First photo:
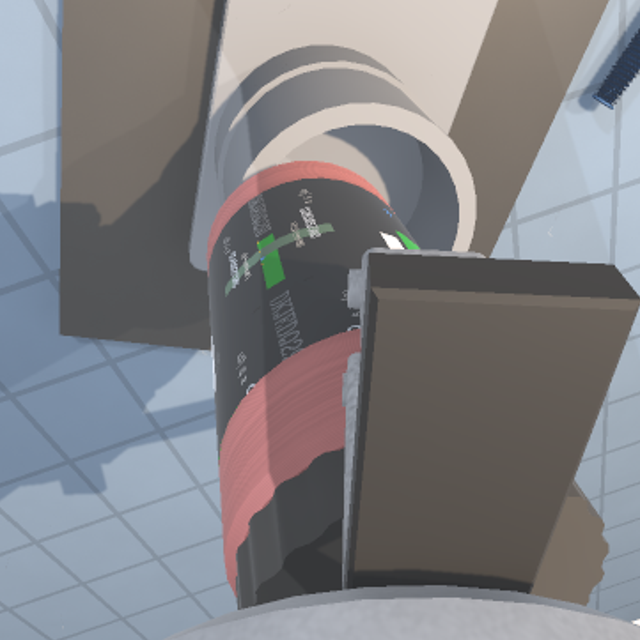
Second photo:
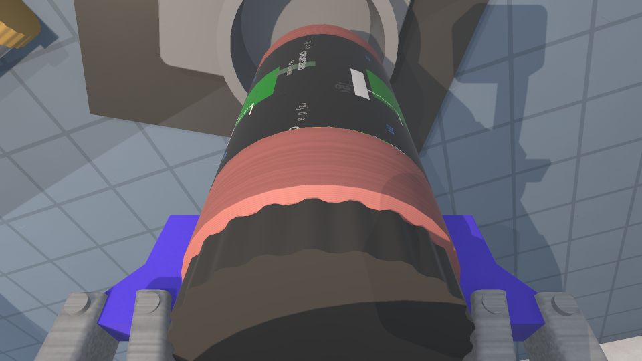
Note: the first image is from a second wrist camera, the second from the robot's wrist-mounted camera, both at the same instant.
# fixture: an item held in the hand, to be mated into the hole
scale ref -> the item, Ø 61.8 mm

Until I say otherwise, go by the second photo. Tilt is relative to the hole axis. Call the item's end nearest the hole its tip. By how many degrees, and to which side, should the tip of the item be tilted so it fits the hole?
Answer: 3.0° to the left
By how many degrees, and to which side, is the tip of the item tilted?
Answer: 3.0° to the right
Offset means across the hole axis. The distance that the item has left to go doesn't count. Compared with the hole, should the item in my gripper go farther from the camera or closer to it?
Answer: It should go closer to the camera.
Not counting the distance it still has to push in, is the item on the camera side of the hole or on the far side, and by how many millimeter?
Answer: On the far side, 17.8 mm.
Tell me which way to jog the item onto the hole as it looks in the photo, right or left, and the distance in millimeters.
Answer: Left, 3.9 millimeters
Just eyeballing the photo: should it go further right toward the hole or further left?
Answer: It should go further left.
